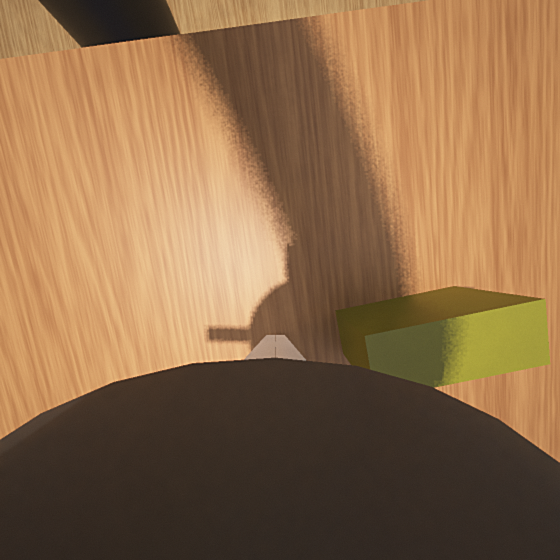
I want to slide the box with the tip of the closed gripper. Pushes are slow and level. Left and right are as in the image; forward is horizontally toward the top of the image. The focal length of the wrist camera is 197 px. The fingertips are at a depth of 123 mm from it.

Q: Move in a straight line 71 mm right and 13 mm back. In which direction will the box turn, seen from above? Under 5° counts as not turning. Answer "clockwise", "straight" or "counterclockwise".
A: counterclockwise

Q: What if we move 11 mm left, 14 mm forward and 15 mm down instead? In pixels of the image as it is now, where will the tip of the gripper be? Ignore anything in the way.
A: (259, 312)

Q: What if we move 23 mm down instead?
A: (275, 327)

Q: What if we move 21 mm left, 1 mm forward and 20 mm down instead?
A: (246, 328)

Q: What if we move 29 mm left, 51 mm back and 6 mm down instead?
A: (233, 408)

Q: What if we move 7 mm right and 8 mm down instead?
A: (286, 335)

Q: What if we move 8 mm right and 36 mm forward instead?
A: (288, 282)

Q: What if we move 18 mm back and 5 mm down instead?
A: (275, 363)
